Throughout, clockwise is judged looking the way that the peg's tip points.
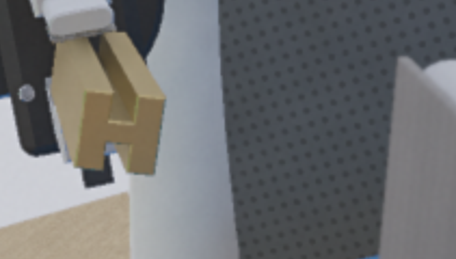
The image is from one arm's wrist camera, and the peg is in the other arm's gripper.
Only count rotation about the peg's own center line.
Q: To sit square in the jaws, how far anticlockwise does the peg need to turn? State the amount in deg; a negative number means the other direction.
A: -17.7
